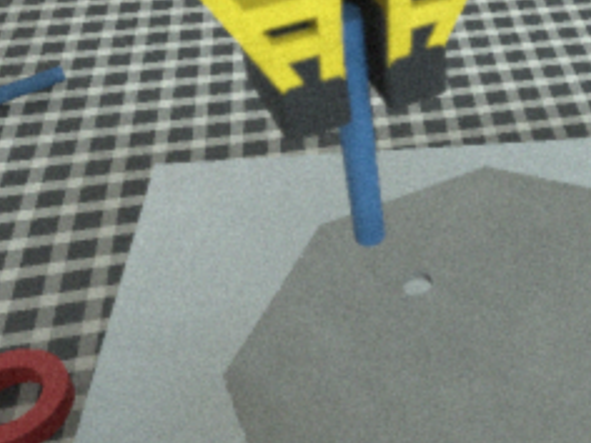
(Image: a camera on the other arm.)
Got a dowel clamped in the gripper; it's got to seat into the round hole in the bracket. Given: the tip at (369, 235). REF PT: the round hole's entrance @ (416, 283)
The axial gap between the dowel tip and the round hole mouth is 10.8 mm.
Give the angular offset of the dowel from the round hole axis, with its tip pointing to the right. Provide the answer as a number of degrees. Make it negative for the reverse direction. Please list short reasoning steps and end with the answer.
Tip at (369, 235)
30 mm back along its center line: (349, 79)
If it were straight, that would be at (348, 74)
The difference has a component of 0.7 px to the right
At about 8.05 px/mm, that's 0.7 / 8.05 = 0.1 mm
Its back end leans asin(0.1 / 30) = 0° that way
=> 0
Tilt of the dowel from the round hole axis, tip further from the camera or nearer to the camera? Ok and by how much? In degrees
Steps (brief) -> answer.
If it were straight, the dowel would be seen about 44° from end-on
It's seen about 42° from end-on
Its back end leans 44 - 42 = 2° nearer to the camera, so its tip points further from the camera
=> 2° further
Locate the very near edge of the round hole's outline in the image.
(418, 295)
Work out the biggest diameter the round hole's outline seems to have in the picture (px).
31
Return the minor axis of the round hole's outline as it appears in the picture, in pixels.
23
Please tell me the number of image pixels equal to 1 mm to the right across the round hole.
6.5
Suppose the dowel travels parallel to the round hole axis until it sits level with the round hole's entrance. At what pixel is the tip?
(376, 282)
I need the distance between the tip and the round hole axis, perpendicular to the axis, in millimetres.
6.3
